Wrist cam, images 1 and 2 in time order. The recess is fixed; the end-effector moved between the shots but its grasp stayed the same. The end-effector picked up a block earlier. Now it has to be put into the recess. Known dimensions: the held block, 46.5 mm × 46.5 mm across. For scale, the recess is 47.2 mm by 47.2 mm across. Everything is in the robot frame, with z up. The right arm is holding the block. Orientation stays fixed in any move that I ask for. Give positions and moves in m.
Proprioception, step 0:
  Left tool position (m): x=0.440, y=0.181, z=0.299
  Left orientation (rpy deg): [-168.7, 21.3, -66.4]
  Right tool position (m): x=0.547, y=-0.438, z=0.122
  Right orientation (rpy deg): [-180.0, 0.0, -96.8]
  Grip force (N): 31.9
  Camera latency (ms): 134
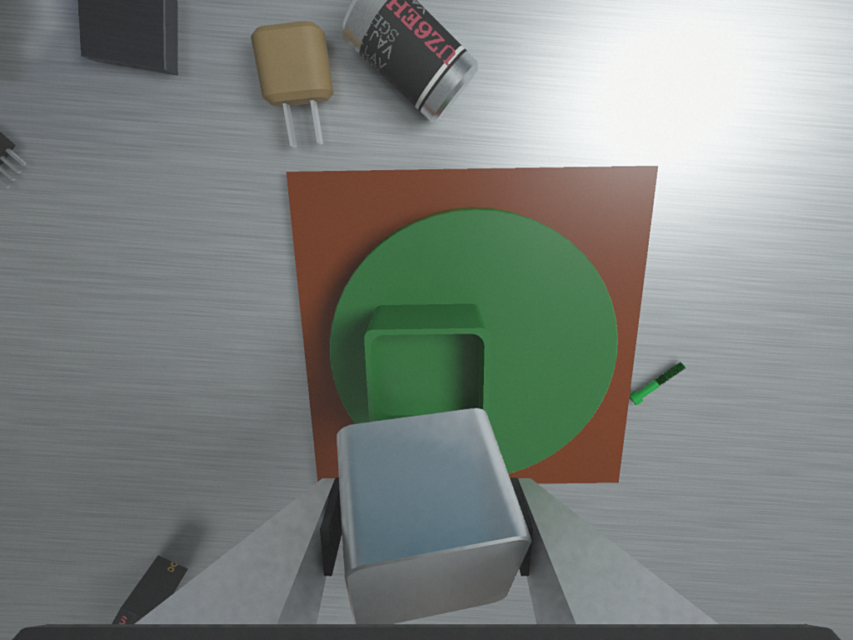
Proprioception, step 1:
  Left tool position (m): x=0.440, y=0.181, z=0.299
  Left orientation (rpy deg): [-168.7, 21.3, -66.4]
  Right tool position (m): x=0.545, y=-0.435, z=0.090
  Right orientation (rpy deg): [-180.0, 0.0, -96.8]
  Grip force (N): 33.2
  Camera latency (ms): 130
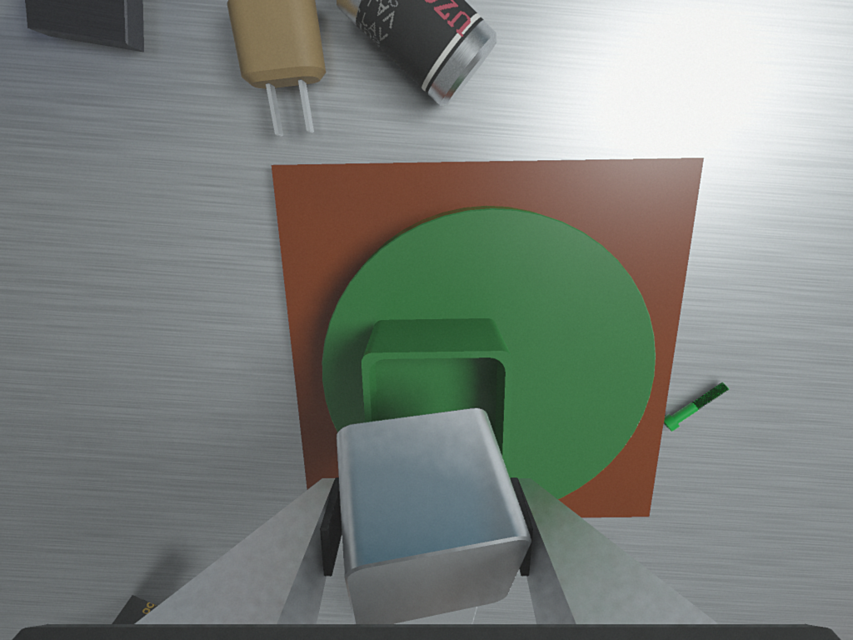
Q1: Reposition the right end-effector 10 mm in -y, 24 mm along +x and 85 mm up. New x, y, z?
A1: x=0.569, y=-0.445, z=0.175
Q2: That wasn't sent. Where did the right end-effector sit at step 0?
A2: x=0.547, y=-0.438, z=0.122
